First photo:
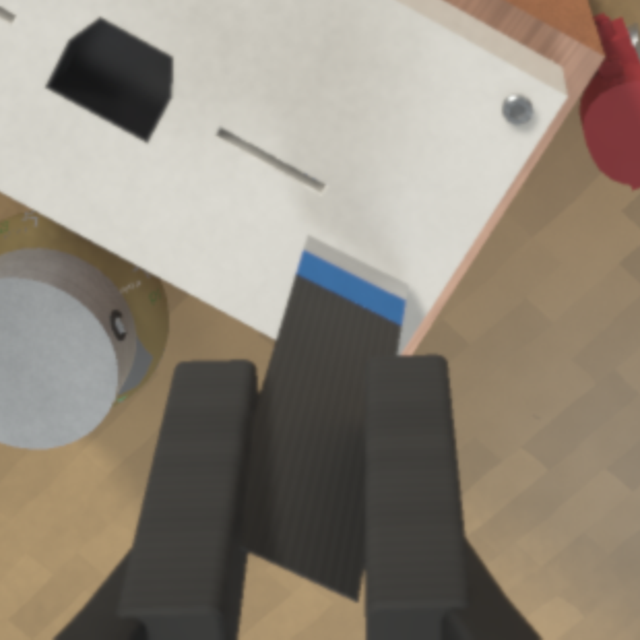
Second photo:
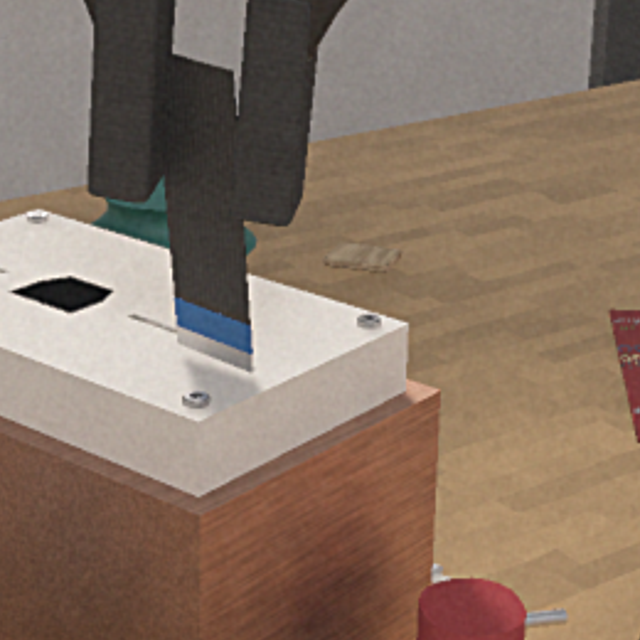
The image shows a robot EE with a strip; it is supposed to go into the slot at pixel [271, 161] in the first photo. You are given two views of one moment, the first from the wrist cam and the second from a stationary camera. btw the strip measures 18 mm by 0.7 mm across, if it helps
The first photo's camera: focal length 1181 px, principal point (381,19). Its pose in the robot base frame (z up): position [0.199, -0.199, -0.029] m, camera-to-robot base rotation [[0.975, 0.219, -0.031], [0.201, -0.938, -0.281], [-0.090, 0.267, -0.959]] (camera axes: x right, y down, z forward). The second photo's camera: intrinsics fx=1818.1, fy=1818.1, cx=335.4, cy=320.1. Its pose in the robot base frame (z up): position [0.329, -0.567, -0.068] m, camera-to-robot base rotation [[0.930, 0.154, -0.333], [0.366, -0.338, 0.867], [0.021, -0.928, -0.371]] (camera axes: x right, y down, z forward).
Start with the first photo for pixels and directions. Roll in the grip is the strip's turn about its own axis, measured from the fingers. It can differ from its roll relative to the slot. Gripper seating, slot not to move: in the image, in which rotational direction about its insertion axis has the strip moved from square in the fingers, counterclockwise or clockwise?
Clockwise
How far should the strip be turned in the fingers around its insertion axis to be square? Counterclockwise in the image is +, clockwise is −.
28°
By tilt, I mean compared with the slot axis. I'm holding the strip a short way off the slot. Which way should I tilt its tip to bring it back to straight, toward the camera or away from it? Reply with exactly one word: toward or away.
away
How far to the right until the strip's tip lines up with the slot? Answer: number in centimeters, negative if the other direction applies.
-1.8
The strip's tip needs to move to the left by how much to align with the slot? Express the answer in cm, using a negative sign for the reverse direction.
1.8
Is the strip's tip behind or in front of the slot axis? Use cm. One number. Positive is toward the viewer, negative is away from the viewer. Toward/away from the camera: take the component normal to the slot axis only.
-1.1
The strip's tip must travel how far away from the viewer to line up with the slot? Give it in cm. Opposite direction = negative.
-1.1
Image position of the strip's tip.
(357,261)
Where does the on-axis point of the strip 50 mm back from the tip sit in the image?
(301,510)
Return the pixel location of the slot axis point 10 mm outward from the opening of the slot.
(259,187)
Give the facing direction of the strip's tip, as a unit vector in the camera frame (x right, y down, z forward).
[0.12, -0.41, 0.90]
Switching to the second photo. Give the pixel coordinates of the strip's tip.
(215,357)
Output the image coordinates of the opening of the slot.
(165,327)
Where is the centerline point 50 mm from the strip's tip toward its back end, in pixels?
(195,106)
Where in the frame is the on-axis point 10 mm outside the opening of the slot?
(164,278)
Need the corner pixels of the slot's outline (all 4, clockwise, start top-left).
(127,316), (133,313), (204,338), (198,340)
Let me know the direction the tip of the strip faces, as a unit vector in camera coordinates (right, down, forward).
[0.03, 0.86, 0.51]
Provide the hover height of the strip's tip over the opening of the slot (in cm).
0.1 cm
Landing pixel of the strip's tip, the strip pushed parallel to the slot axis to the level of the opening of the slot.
(215,364)
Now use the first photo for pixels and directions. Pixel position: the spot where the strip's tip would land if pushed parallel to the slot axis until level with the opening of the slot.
(358,257)
